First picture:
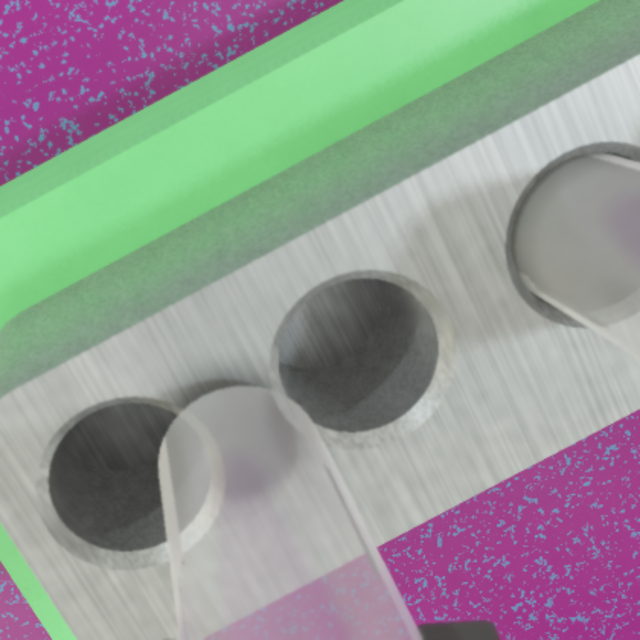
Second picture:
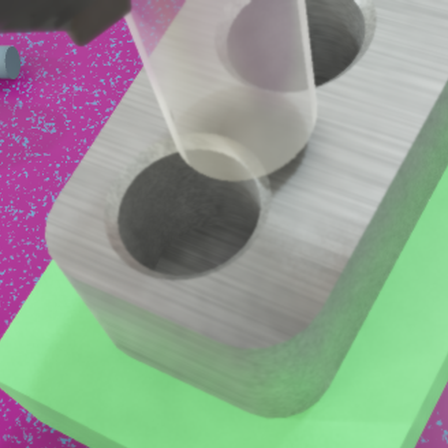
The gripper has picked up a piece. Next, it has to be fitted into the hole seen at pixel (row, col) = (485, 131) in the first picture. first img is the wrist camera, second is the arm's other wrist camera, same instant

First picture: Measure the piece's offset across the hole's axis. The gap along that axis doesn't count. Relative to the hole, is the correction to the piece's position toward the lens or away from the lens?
Away from the lens
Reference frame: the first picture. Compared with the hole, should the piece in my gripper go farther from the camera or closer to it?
It should go farther from the camera.
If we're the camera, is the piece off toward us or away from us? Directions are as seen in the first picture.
toward us
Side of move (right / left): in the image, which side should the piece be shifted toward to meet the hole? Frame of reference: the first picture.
Left
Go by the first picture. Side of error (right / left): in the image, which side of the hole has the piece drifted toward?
Right
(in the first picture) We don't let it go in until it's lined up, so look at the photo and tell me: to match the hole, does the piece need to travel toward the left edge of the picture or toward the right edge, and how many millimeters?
Toward the left edge, 18 mm
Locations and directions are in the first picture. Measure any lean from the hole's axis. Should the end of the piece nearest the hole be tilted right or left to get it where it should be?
left
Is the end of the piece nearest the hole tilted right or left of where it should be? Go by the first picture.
right
